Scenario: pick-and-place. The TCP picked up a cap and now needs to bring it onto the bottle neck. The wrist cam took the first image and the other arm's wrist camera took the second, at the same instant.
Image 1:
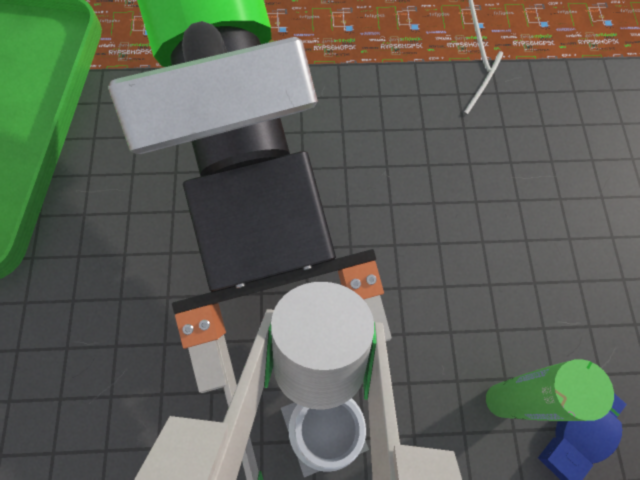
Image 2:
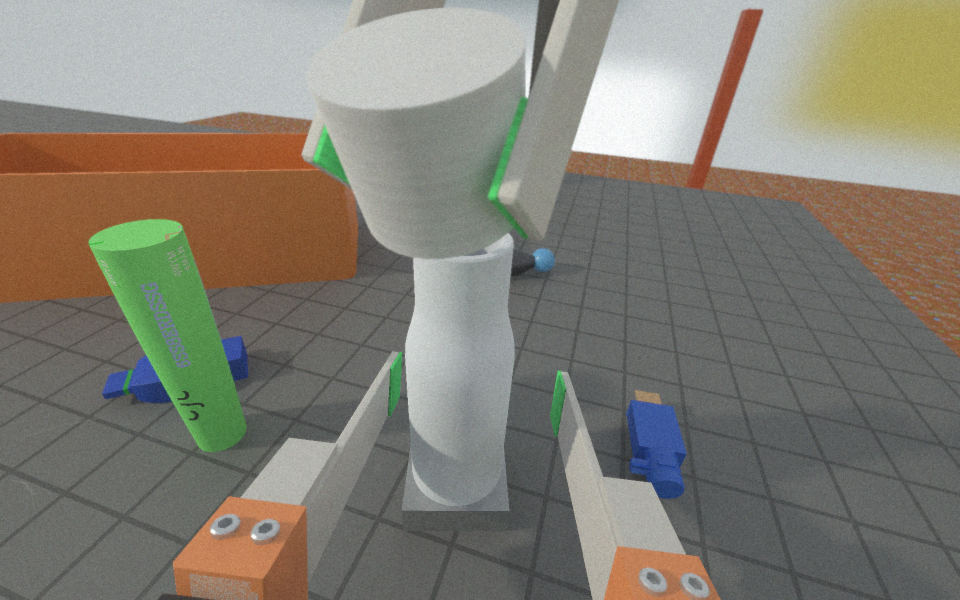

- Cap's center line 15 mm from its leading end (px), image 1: (321, 343)
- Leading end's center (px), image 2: (446, 200)
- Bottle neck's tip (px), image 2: (463, 237)
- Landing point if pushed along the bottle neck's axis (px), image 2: (445, 277)
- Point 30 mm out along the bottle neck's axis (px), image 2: (466, 115)
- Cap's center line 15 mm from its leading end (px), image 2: (431, 131)
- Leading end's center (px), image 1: (319, 365)
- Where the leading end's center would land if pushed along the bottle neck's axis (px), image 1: (318, 370)
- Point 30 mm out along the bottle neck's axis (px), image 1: (333, 430)
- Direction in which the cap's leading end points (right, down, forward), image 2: [0.11, 0.60, 0.79]
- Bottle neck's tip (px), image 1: (330, 429)
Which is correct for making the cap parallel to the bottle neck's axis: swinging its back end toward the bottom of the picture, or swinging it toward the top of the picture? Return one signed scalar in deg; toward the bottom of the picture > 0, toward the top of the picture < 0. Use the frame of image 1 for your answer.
22
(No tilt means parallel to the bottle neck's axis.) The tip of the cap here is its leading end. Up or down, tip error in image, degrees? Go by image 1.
Down 22°
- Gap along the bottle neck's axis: 17.6 mm
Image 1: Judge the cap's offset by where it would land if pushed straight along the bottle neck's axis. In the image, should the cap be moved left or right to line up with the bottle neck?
Right
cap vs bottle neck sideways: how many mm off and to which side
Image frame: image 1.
4.3 mm, left
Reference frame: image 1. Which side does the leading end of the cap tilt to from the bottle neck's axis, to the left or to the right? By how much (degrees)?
1° left
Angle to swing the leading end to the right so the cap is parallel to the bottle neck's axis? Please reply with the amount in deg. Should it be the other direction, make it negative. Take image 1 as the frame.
1
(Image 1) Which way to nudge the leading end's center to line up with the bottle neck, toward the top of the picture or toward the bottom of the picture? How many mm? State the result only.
21.4 mm down
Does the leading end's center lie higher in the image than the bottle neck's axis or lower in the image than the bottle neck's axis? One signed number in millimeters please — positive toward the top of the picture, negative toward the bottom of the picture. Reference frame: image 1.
21.4
